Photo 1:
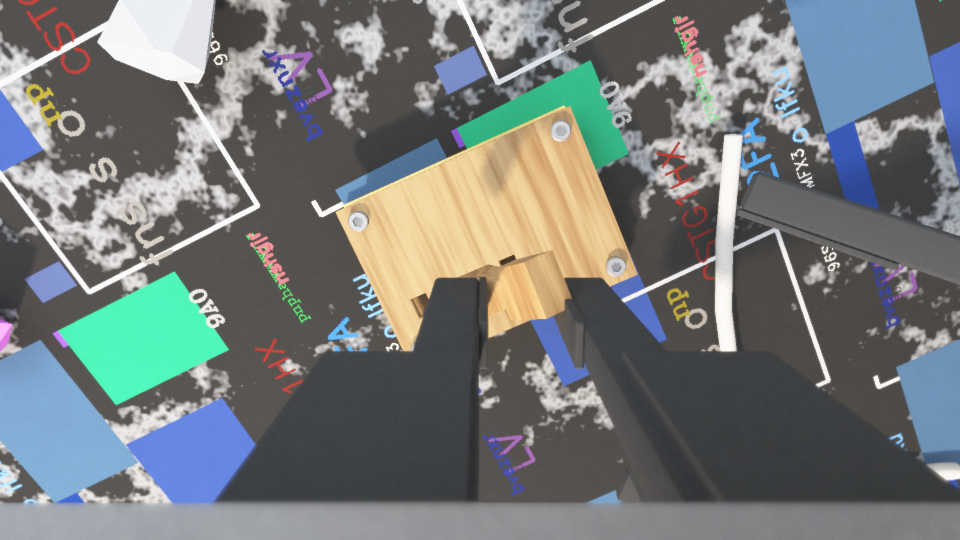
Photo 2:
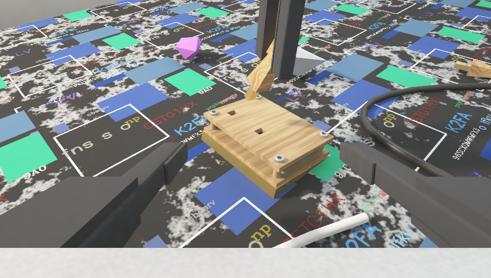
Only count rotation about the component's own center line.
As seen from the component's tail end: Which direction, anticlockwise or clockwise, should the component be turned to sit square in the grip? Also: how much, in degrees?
23 deg clockwise
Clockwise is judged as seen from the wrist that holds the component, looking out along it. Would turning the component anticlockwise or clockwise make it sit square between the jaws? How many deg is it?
23 deg clockwise
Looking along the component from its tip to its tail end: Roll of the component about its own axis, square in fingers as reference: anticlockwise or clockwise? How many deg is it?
23 deg clockwise
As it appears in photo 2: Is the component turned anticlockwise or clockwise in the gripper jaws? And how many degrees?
23 deg anticlockwise
